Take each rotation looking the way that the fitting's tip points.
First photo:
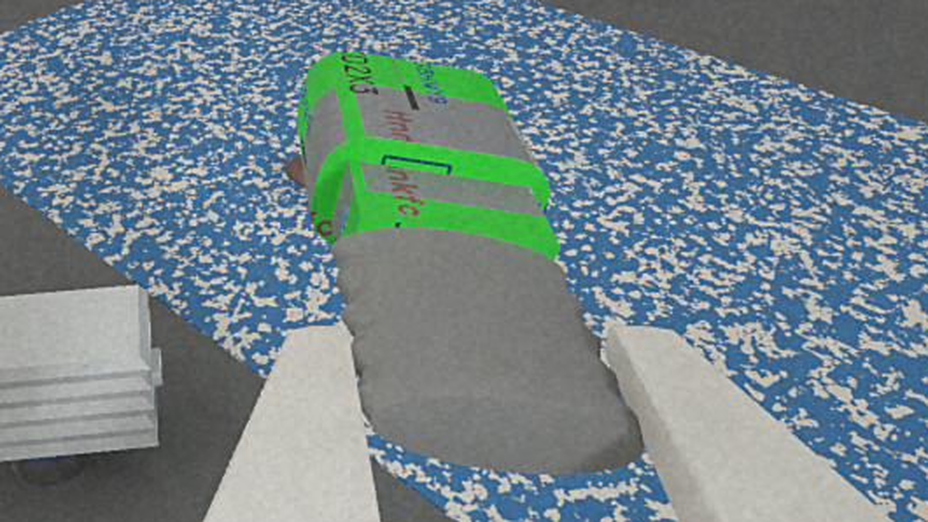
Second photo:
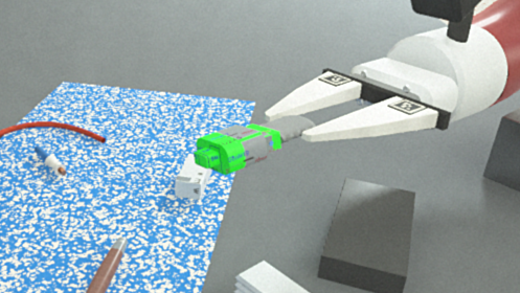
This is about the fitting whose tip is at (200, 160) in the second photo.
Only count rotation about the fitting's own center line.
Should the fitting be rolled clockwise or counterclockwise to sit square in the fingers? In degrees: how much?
10 degrees counterclockwise
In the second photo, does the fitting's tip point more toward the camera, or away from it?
Toward
